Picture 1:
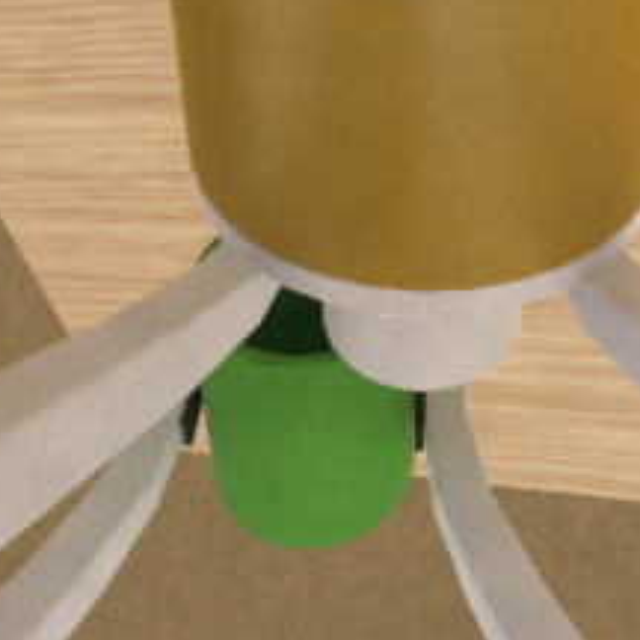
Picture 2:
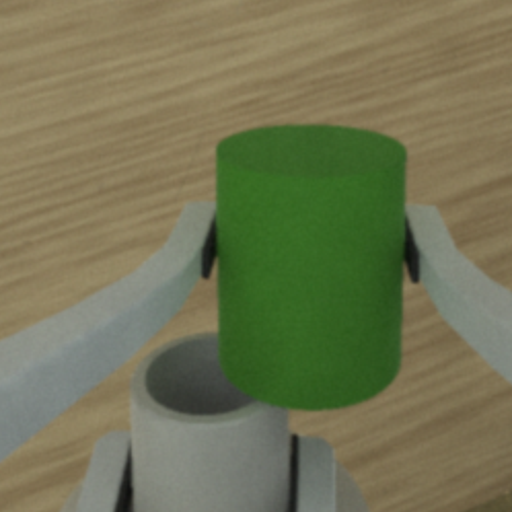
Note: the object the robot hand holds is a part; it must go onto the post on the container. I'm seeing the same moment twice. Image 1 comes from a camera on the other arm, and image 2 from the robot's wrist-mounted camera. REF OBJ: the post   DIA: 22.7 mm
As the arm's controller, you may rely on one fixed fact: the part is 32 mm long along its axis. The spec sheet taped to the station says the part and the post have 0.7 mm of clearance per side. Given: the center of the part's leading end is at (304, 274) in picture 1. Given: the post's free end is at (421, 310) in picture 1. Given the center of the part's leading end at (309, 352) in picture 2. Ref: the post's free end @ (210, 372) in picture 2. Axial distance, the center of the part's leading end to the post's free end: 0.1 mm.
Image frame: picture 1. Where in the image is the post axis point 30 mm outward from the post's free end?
(419, 479)
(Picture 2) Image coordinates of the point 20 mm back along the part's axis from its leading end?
(310, 226)
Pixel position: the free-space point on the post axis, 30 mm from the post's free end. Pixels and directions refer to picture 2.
(207, 171)
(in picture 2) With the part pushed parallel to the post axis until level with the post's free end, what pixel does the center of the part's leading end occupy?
(309, 353)
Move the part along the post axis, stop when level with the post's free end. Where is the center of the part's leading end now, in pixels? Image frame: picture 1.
(304, 273)
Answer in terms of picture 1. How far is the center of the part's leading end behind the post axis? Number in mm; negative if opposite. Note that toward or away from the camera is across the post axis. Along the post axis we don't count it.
6.5
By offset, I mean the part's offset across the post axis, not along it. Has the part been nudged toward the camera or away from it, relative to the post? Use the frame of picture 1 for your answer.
Away from it
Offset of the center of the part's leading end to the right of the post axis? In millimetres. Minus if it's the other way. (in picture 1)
-13.7
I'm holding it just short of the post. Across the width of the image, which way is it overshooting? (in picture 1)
To the left.
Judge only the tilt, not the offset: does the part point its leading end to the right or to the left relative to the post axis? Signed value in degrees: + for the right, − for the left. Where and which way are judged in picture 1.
0
